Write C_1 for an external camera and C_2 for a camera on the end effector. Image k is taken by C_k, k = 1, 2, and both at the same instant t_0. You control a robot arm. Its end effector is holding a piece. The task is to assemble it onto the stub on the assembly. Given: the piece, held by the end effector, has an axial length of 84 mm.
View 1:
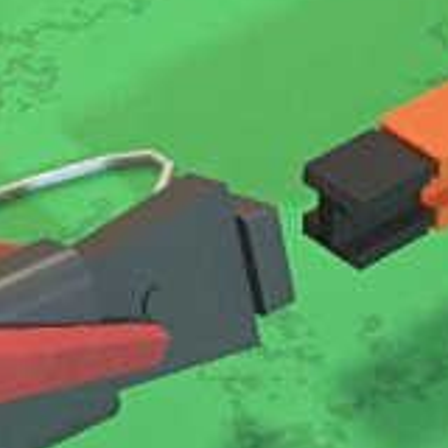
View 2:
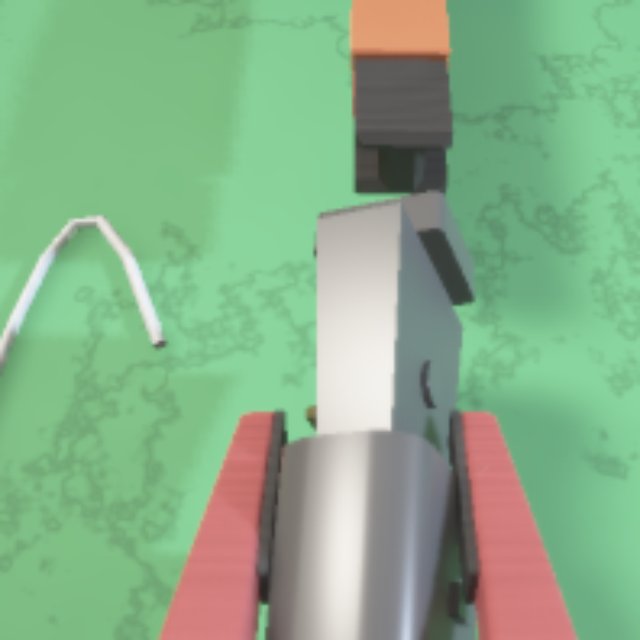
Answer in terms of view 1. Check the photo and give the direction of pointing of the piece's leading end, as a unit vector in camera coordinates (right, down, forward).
[0.83, -0.37, 0.43]
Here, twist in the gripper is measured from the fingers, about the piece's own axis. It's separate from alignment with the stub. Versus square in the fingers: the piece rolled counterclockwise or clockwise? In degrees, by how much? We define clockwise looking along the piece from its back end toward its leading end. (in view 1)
20° counterclockwise
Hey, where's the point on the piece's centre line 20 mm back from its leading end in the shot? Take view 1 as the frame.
x=182, y=278
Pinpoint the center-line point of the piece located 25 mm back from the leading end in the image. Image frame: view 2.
x=392, y=358
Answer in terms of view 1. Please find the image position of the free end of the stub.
x=325, y=221
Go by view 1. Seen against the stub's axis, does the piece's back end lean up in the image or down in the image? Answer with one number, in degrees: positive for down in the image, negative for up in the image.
-3
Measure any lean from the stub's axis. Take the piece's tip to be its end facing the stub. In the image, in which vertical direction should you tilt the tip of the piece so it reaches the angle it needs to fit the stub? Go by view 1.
Up
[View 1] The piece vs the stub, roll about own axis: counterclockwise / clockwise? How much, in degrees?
20° counterclockwise
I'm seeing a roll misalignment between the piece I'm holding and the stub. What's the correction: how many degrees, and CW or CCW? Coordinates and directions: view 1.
20° CW
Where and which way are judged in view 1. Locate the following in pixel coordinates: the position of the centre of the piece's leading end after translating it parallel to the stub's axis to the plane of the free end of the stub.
x=321, y=209
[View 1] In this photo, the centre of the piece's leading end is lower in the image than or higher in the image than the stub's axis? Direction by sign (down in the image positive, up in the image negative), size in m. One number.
-0.0028
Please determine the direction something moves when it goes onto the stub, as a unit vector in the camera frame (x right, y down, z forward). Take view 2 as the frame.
[0.00, -0.93, 0.37]
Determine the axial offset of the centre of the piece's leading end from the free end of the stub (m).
0.0192
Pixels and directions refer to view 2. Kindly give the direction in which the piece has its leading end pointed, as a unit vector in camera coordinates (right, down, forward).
[0.05, -0.92, 0.39]
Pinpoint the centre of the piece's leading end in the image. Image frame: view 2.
x=398, y=239
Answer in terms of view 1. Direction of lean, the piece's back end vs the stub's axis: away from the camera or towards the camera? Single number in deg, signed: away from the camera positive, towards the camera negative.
1
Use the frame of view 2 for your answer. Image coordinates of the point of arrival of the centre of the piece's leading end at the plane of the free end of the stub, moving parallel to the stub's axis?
x=396, y=161
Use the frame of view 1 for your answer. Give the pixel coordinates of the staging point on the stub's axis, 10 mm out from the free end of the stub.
x=291, y=240
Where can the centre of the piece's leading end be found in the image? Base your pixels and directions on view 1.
x=255, y=244
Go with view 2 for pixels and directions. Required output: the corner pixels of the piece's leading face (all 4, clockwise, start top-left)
x=314, y=212, x=442, y=188, x=476, y=266, x=360, y=284
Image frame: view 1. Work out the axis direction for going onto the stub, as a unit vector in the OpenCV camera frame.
[0.79, -0.41, 0.45]
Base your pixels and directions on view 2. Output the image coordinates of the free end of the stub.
x=402, y=170
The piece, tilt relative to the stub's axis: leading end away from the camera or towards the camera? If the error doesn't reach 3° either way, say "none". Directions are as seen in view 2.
none
